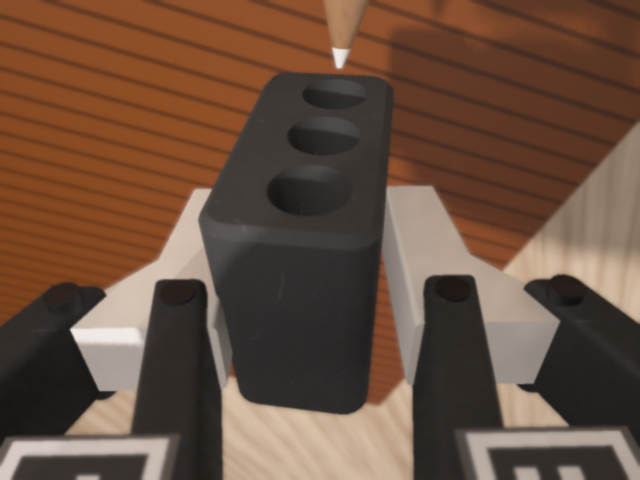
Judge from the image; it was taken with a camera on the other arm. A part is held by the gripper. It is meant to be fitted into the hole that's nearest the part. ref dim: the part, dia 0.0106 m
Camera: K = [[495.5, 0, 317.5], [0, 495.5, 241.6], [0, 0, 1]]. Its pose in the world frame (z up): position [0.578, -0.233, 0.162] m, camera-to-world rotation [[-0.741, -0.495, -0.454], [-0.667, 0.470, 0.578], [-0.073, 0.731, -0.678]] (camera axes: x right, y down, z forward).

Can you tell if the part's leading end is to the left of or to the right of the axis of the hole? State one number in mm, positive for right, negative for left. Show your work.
Leading end at (339, 67), hole at (335, 93)
Gap along the axis ≈ 2.7 mm
Pushed straight in, it lands at (339, 82)
Its miss has a component of 4.3 px right
Scale that way ≈ 5.86 px/mm
Offset = 4.3 / 5.86 = 0.7 mm
Answer: 0.7
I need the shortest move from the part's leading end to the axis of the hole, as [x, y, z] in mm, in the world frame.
[0.6, 0.1, 4.3]
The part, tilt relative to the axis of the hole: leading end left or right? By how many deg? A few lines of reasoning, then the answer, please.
Leading end at (339, 67)
10 mm back along its center line: (345, 3)
If it were straight, that would be at (340, 5)
The difference has a component of 5.4 px right
At about 6.36 px/mm, that's 5.4 / 6.36 = 0.8 mm
Its back end leans asin(0.8 / 10) = 5° that way, so its leading end points left
Answer: left, 5°
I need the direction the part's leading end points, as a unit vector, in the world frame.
[-0.61, 0.76, 0.21]
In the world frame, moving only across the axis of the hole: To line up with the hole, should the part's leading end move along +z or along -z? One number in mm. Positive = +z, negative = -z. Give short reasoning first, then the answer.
Move right ≈ -0.7 mm, along [-0.73, -0.68, -0.04]
Move to the far side ≈ -4.3 mm, along [-0.02, 0.08, -1.00]
z: -0.7 × -0.04 + -4.3 × -1.0 = 4.3 mm
Answer: 4.3
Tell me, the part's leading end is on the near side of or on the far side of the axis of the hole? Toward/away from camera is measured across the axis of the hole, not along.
far side
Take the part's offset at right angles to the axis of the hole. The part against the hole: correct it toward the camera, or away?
toward the camera
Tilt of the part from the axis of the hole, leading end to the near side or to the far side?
near side
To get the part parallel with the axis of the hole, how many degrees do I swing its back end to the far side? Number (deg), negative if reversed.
-7
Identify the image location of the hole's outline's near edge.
(334, 109)
